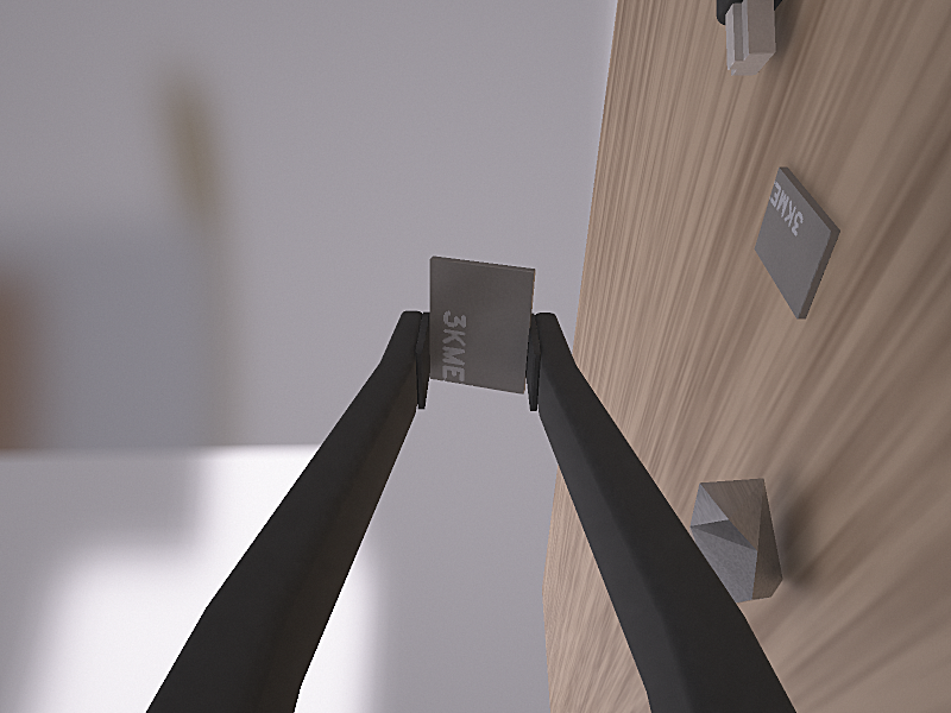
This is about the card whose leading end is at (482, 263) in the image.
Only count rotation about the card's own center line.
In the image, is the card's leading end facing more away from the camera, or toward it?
toward

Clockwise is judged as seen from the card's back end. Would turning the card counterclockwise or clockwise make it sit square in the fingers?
clockwise

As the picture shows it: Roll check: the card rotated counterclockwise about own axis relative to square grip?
no

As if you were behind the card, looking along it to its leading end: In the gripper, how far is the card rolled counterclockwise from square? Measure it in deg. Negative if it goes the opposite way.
14
